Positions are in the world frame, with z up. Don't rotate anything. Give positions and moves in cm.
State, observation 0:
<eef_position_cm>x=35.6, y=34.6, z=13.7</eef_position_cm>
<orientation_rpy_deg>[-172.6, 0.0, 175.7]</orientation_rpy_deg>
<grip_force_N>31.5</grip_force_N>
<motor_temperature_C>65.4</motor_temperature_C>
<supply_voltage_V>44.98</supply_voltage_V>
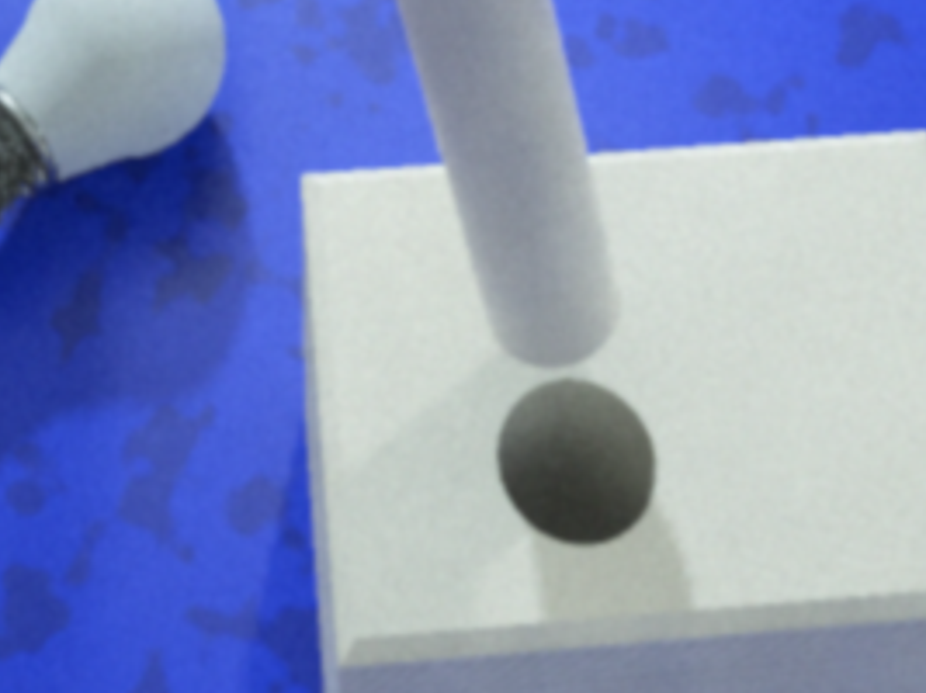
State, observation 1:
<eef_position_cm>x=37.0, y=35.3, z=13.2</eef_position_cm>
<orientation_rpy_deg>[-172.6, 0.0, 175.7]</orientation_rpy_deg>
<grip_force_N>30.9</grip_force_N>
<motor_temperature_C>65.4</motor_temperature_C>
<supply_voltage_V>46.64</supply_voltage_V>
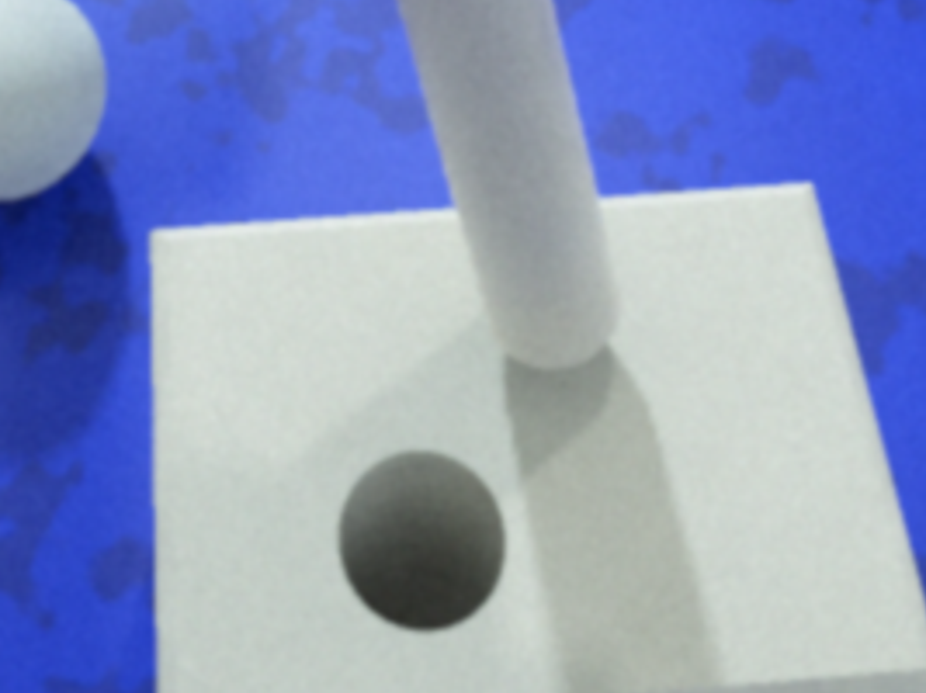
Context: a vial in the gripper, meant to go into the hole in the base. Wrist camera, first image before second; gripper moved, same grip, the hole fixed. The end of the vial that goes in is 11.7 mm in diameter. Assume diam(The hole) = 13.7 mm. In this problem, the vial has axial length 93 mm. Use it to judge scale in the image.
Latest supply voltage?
46.64 V
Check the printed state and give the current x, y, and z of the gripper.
x=37.0, y=35.3, z=13.2
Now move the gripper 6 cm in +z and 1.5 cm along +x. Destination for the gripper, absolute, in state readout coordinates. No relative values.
x=38.5, y=35.3, z=19.2
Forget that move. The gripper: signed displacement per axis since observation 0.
x=1.4, y=0.7, z=-0.5
